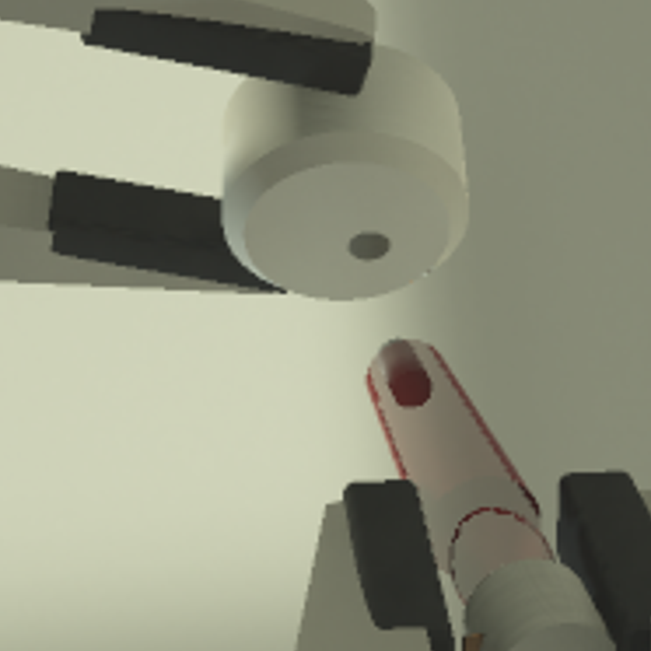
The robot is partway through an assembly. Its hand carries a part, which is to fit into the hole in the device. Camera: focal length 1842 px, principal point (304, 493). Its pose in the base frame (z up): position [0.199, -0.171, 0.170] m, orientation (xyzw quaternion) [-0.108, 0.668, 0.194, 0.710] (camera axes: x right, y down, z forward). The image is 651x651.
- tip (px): (395, 355)
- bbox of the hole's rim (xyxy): [348, 232, 390, 260]
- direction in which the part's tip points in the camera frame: [-0.17, -0.48, 0.86]
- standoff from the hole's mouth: 17.9 mm
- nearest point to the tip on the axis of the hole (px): (378, 372)
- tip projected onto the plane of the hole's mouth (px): (385, 228)
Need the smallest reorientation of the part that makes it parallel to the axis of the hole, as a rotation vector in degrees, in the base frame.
[6, 10, -26]
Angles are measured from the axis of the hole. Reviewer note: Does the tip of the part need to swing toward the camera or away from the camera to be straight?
The tip needs to swing 26° toward the camera.
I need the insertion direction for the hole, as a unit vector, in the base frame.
[0.85, -0.53, -0.01]
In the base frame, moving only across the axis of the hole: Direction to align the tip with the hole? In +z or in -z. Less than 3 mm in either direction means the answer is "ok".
ok
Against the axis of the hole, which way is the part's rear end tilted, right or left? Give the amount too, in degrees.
right, 10 degrees
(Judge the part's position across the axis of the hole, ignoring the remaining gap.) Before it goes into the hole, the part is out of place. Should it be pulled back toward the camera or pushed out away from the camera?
Pushed out
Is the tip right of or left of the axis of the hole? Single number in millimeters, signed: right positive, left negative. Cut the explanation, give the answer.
2.0
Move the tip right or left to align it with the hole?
left
